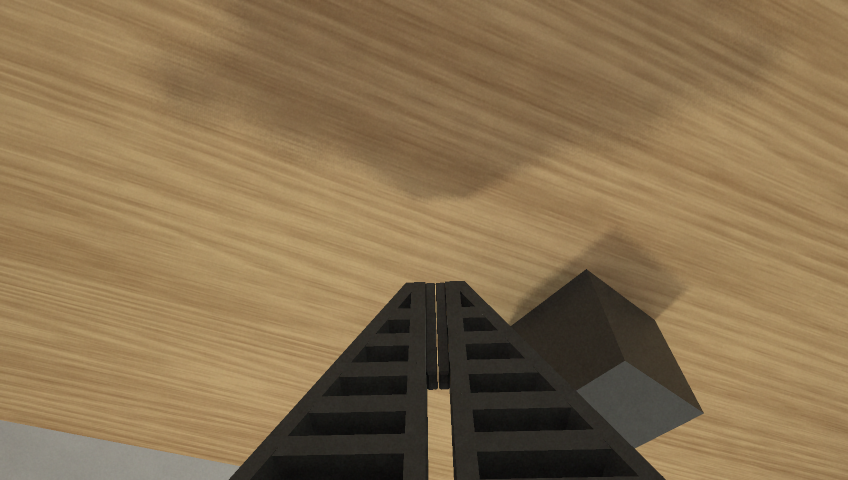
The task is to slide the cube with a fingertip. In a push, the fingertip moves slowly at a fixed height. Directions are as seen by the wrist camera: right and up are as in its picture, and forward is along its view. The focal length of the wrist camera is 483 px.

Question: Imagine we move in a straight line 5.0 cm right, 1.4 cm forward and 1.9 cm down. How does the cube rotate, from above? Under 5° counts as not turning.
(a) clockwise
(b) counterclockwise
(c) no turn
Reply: a

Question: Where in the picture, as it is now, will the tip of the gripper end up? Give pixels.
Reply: (614, 352)

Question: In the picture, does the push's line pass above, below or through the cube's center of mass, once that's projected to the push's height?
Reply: Above it

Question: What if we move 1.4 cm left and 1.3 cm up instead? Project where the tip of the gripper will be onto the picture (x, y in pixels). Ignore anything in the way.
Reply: (379, 236)

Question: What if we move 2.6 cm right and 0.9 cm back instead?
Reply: (550, 294)

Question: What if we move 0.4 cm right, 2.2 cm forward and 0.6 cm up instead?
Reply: (448, 263)

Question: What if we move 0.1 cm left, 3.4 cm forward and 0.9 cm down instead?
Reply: (431, 306)

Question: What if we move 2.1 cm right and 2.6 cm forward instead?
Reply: (501, 281)

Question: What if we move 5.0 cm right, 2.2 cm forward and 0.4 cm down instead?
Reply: (604, 296)

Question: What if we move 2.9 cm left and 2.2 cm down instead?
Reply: (320, 377)
